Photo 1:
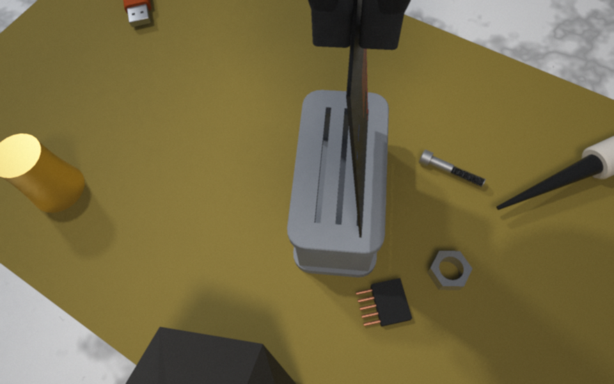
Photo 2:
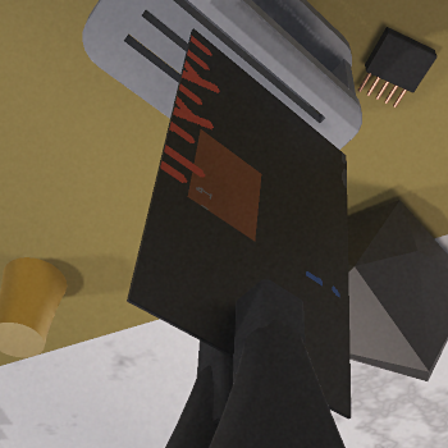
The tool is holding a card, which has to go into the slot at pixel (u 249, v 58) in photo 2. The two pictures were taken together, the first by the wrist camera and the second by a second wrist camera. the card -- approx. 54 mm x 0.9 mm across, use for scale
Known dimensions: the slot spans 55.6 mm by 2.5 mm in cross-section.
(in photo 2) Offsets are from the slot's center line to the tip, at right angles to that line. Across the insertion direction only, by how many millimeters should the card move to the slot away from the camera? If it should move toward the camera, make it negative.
-5.7 mm
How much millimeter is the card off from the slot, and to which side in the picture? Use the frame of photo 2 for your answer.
6.8 mm to the right
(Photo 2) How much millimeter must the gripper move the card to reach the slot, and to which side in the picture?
6.8 mm to the left
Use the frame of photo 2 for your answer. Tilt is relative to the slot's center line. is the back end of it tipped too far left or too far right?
left
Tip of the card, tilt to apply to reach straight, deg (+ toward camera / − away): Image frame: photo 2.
-4°
